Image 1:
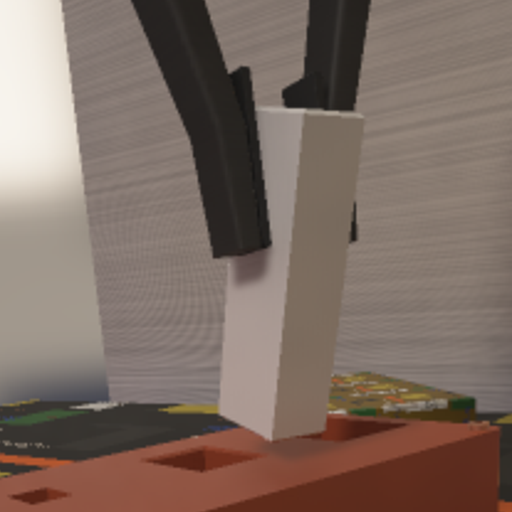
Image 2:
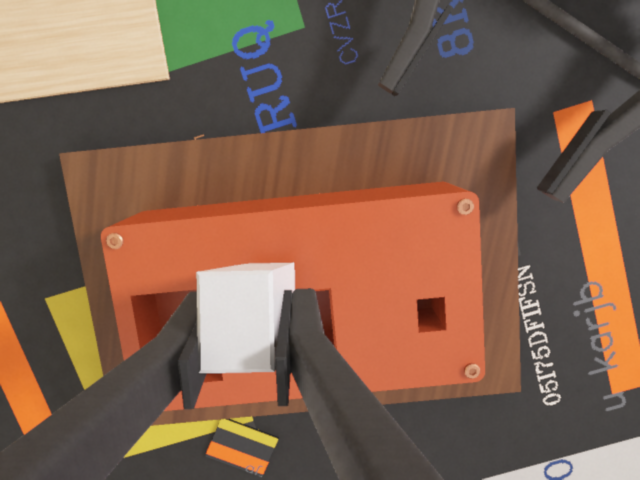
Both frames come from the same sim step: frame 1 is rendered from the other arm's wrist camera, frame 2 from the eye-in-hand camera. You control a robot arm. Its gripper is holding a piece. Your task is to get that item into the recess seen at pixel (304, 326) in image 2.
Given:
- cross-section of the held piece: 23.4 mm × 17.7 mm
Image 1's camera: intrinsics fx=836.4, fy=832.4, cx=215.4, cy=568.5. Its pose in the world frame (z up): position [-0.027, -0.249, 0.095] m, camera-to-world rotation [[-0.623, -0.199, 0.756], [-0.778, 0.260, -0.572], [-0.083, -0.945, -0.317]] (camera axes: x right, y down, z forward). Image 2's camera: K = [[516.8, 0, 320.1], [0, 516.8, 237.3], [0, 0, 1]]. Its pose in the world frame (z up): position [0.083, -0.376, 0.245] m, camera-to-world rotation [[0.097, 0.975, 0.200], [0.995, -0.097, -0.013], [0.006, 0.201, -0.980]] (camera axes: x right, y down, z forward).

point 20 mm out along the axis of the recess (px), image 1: (196, 385)

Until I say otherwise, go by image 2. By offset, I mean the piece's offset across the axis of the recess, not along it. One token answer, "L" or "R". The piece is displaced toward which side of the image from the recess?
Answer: L

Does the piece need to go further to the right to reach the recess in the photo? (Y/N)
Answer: Y

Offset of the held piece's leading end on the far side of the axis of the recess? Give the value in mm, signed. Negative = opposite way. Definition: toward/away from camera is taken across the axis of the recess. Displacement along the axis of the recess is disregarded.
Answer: -14

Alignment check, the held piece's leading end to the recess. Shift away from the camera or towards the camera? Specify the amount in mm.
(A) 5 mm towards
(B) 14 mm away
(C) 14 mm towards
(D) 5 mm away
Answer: B
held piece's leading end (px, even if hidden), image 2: (271, 294)

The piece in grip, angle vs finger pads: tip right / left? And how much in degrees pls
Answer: 1 degree right
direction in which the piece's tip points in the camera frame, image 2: [0.02, 0.02, 1.00]
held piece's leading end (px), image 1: (270, 425)
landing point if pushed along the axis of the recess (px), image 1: (272, 457)
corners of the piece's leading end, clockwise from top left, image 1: (222, 417), (269, 409), (319, 433), (271, 442)
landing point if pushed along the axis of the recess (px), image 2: (273, 287)

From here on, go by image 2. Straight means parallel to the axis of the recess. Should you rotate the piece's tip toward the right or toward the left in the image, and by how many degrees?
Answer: Toward the left, 3°
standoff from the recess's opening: 9 mm
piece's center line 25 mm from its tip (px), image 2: (262, 301)
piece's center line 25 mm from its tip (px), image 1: (279, 331)
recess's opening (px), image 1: (203, 457)
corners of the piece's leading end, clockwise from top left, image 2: (249, 266), (291, 265), (293, 323), (250, 323)

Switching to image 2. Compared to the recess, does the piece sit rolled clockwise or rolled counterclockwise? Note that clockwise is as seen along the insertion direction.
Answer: clockwise

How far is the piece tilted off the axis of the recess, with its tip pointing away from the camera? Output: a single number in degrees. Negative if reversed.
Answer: 13

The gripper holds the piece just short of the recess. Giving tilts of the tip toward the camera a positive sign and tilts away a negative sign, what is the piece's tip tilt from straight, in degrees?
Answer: -13°

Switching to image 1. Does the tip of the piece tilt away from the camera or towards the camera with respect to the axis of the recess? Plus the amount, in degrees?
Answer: 10 degrees away

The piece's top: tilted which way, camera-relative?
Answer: Toward the camera.
